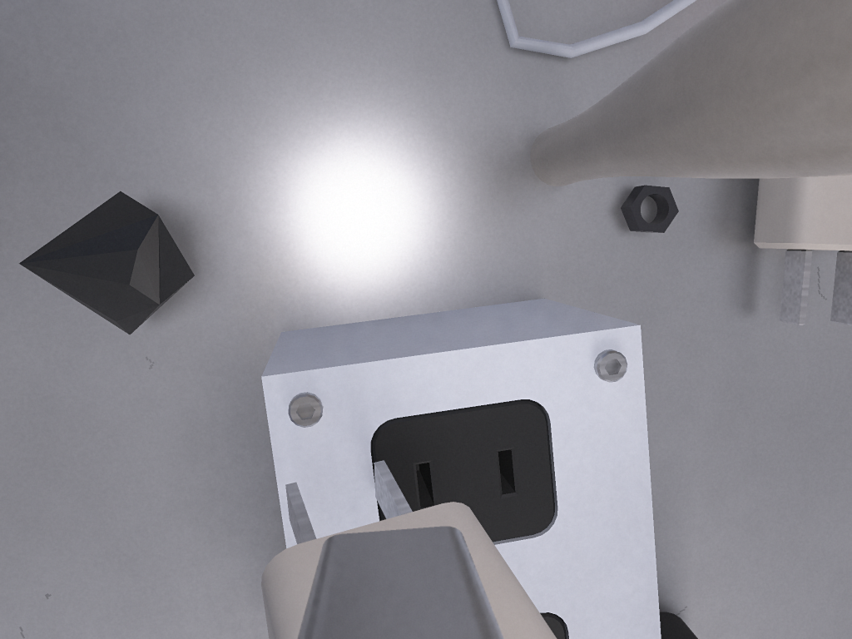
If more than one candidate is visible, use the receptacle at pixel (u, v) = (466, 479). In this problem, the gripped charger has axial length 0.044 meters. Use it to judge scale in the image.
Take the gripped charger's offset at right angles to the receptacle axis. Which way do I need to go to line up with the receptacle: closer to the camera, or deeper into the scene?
Deeper into the scene.
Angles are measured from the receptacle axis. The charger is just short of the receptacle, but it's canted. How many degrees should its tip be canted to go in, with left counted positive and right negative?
-8°
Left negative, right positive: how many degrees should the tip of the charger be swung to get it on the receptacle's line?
8°
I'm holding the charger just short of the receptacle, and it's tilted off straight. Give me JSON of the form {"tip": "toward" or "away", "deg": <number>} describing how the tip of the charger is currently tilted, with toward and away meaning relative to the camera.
{"tip": "toward", "deg": 22}
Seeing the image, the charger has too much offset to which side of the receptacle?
The left
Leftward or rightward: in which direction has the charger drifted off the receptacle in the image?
Leftward
